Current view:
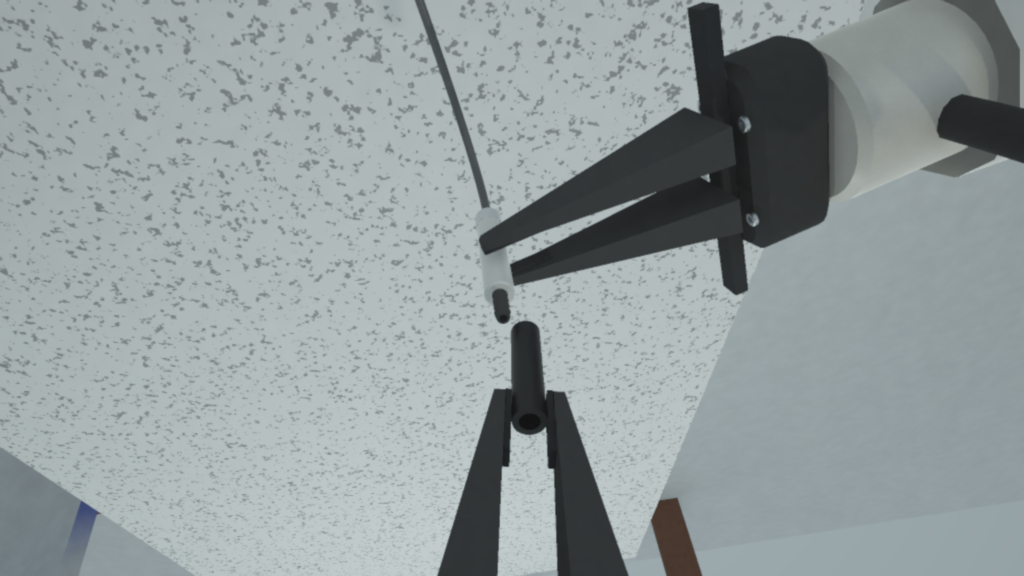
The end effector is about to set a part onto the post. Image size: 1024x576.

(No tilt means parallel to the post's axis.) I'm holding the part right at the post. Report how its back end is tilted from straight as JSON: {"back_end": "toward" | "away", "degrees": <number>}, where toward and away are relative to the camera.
{"back_end": "toward", "degrees": 2}
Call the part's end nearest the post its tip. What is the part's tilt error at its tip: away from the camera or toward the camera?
The tip is off by 2° away from the camera.
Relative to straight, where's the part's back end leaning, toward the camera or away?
It's leaning toward the camera.
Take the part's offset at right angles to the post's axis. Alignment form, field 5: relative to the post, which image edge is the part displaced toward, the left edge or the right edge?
Right edge
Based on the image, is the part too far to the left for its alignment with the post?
No
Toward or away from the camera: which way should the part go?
Toward the camera
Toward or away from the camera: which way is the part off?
Away from the camera
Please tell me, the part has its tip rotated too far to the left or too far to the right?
Too far to the right.
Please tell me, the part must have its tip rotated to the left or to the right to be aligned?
To the left.
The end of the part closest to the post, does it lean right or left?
It leans right.
